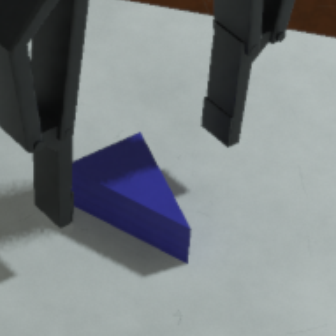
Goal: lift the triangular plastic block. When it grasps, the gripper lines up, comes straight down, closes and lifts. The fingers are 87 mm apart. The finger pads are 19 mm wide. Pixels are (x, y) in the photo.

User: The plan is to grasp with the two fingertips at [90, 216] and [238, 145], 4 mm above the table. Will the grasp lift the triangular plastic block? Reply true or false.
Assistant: true
